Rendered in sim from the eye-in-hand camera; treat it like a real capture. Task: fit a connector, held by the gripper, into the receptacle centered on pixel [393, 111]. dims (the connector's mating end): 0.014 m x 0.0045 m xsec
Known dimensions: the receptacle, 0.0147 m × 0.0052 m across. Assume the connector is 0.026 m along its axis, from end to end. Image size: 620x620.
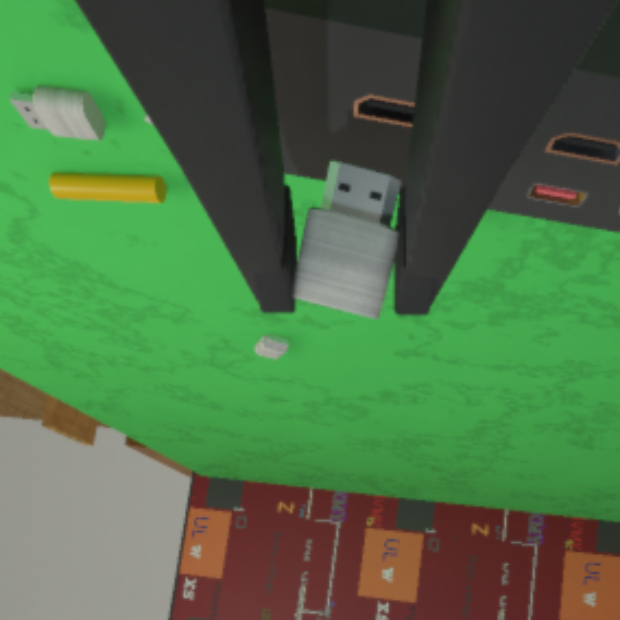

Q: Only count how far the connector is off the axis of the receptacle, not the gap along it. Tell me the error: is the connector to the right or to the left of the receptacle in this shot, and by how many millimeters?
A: To the left, 3.9 millimeters
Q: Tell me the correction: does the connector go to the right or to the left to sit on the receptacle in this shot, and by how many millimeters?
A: To the right, 3.9 millimeters
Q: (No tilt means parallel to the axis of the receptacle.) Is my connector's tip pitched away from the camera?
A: No.
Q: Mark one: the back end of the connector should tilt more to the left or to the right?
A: right
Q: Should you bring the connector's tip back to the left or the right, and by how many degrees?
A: The left, 6°
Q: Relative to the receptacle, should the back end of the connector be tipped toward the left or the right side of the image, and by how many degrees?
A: Toward the right side, 6 degrees
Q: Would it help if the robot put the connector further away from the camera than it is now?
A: Yes
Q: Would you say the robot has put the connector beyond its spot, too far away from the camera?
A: No
